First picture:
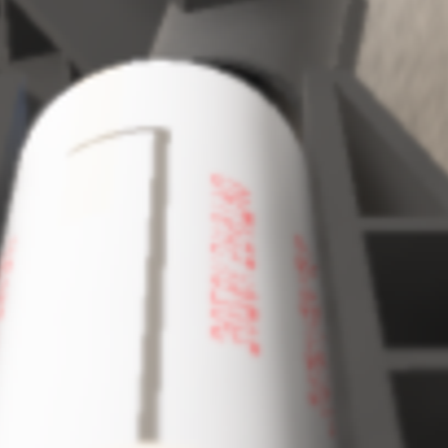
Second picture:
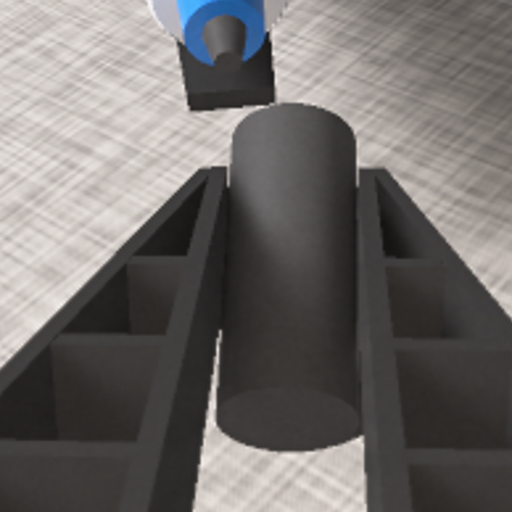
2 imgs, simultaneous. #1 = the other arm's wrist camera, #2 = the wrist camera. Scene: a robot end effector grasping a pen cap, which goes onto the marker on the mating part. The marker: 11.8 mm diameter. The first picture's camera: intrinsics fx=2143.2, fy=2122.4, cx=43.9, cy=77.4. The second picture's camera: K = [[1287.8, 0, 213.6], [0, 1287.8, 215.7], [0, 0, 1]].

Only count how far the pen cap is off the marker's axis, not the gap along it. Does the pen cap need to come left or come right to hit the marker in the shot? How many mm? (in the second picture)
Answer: Left, 6.5 mm

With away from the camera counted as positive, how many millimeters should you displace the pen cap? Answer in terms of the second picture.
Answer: -4.5 mm

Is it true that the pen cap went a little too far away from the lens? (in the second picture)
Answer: Yes

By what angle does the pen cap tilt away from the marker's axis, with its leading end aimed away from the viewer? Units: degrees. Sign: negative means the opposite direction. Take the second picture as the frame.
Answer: -9

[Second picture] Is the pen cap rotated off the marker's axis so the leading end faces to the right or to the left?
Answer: Right

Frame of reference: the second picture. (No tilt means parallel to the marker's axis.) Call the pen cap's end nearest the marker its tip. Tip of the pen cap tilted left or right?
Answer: Right
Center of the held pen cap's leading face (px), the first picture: [221, 137]
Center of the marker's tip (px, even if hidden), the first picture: [166, 112]
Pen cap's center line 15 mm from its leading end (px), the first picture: [246, 50]
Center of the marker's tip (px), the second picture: [228, 62]
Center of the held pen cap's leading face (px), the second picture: [293, 141]
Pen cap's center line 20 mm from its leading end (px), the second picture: [290, 280]
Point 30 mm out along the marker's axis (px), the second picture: [249, 232]
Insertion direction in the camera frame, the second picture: [-0.07, -0.71, 0.71]
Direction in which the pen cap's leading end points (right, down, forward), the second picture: [0.05, -0.81, 0.58]
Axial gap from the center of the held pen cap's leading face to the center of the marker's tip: 11.5 mm
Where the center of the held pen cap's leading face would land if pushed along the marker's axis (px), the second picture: [283, 81]
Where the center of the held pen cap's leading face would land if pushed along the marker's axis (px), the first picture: [222, 196]
